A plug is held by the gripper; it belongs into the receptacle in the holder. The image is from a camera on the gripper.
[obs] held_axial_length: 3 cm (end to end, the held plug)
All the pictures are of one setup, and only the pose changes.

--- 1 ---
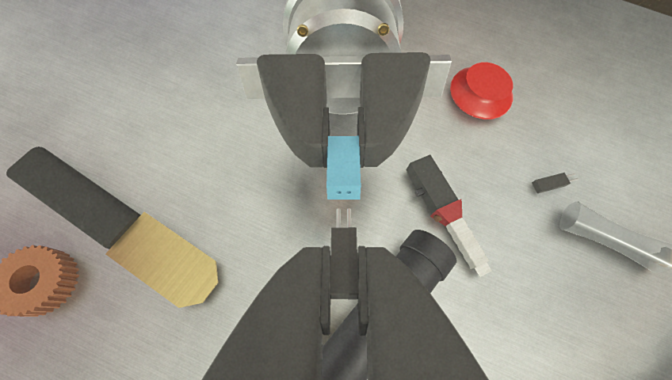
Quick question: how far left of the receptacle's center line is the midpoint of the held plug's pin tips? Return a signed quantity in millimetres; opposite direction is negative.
0

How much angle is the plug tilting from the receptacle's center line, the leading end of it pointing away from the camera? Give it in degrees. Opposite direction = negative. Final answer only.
0

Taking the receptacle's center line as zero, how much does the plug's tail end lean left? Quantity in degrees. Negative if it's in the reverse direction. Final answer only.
0

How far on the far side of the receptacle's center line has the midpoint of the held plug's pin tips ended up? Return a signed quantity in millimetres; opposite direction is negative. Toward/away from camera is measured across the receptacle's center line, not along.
0
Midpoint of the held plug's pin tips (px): [343, 209]
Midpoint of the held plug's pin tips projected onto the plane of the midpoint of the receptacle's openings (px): [343, 192]

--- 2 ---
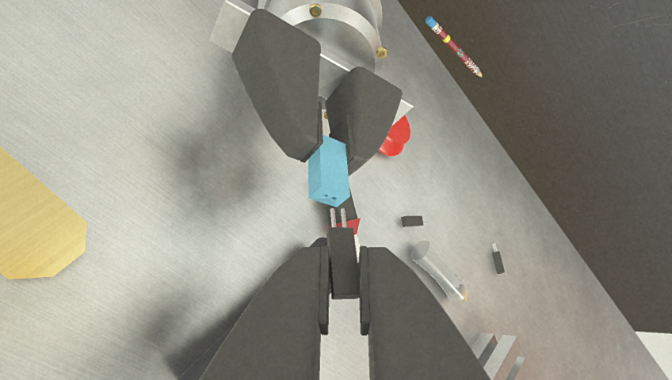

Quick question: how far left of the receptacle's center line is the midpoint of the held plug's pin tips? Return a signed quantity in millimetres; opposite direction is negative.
-3

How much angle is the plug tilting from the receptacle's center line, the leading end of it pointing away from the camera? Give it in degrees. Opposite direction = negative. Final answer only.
2

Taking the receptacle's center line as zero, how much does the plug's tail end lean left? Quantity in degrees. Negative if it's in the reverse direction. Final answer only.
-2

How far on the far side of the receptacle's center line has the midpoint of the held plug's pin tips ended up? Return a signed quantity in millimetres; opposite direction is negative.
1
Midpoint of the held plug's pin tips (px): [337, 209]
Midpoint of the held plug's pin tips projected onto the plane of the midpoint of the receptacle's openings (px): [336, 198]

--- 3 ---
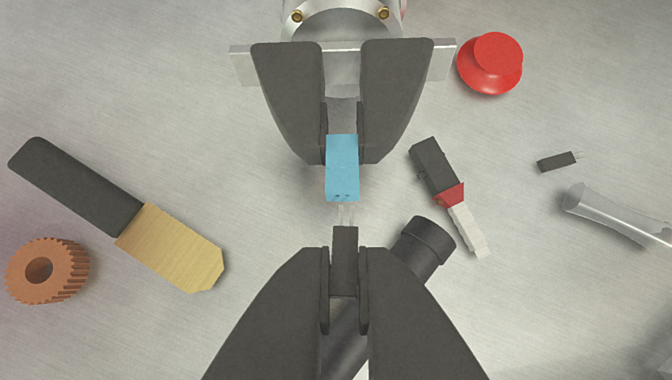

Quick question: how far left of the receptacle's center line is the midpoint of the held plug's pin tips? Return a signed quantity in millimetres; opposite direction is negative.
-1

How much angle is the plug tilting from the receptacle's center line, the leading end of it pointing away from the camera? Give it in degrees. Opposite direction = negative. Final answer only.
0

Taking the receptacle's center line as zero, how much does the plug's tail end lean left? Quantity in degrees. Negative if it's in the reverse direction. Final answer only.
3

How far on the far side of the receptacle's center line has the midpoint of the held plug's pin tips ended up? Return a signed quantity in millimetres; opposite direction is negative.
-3
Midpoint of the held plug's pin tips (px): [346, 205]
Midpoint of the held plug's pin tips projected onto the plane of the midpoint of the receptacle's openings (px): [346, 191]

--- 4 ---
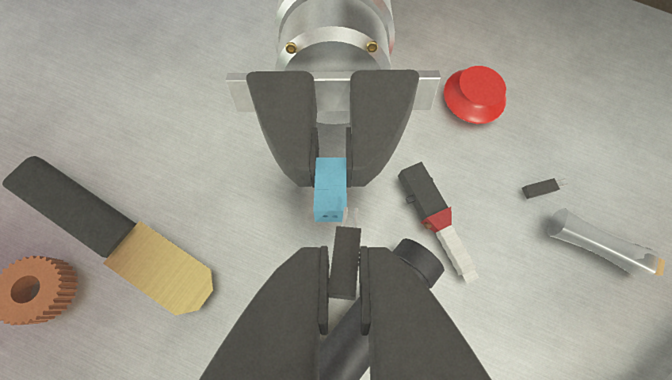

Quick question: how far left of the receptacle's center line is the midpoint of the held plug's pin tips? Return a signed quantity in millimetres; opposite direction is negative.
-7

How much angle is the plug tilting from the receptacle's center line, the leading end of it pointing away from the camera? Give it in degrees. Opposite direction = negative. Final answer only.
0

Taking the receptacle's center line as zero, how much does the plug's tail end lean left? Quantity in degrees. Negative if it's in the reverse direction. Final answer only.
6

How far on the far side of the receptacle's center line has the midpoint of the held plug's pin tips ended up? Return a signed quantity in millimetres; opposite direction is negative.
-9
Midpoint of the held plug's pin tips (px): [351, 208]
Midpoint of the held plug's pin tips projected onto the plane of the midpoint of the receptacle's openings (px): [351, 204]

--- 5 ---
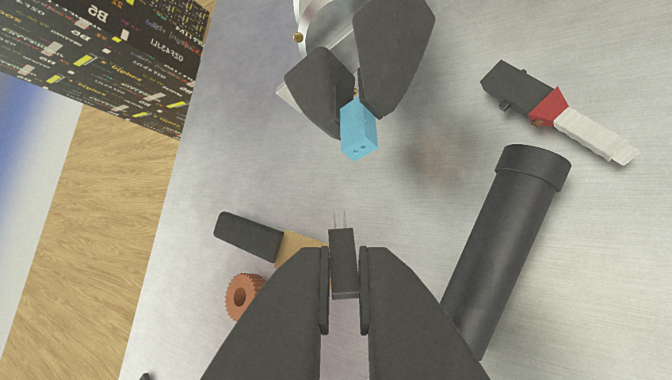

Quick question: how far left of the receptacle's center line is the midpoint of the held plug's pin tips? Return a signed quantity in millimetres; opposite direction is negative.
8

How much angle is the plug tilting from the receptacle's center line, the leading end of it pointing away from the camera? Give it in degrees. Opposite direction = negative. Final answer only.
4

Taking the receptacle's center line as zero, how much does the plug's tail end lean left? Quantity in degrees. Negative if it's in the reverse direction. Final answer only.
-4

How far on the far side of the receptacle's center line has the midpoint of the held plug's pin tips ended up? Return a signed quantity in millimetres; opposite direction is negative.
2
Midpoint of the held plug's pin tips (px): [338, 211]
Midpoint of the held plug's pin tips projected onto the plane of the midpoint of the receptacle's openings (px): [338, 154]

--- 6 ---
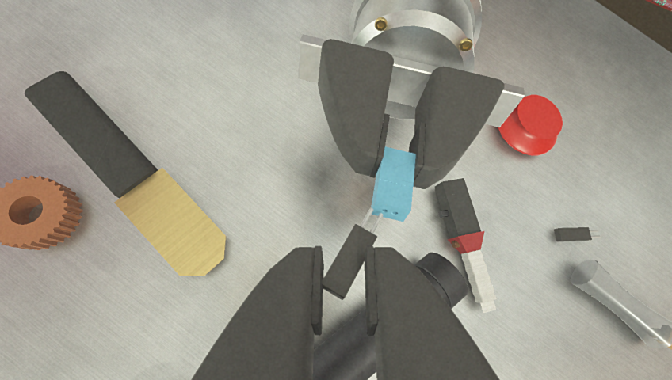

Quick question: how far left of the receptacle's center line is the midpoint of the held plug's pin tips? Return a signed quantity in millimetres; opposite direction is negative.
4

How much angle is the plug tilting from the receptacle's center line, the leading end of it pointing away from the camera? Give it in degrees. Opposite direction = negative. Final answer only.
-4

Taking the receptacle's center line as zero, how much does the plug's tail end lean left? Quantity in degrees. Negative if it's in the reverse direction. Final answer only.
19

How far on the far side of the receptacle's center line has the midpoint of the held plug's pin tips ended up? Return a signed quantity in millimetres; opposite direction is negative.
-1
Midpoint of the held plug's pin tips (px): [376, 211]
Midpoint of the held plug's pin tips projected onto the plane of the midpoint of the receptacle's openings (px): [377, 209]

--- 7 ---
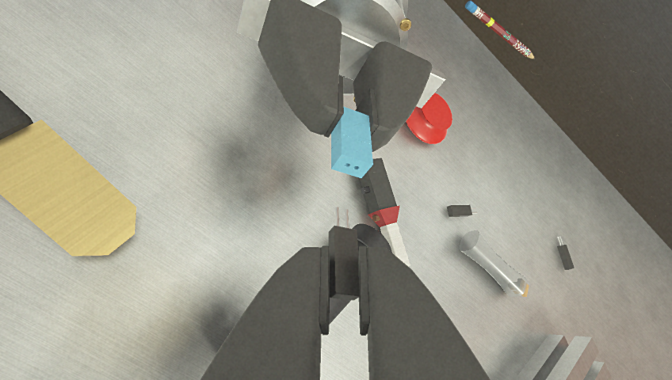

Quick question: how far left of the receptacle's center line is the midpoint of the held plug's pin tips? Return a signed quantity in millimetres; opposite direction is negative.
4

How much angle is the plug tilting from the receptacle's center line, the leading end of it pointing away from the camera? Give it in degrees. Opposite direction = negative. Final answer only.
-1

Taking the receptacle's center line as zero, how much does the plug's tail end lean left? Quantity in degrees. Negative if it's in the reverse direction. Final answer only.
-1

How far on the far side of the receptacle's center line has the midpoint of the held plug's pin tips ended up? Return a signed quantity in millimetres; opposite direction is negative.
9
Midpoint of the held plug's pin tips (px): [341, 209]
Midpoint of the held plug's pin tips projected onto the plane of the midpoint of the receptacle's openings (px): [341, 182]

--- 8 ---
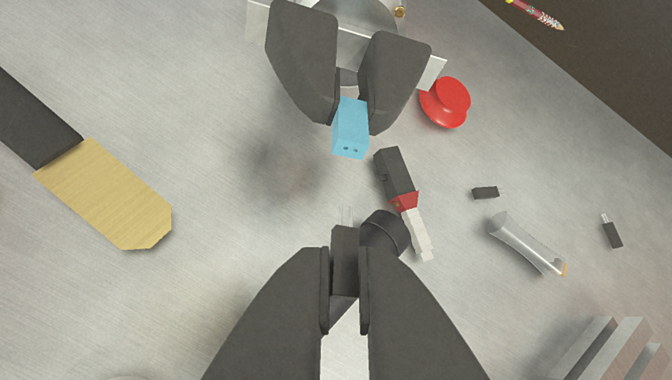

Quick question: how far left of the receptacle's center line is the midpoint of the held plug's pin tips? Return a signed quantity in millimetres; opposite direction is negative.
2

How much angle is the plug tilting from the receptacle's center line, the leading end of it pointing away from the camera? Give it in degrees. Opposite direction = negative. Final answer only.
-6

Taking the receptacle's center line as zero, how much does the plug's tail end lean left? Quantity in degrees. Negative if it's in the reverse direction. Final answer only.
2

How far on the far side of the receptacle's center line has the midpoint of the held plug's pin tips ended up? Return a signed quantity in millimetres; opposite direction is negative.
5
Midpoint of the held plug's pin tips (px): [346, 206]
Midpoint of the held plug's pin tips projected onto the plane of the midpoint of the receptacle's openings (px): [345, 158]
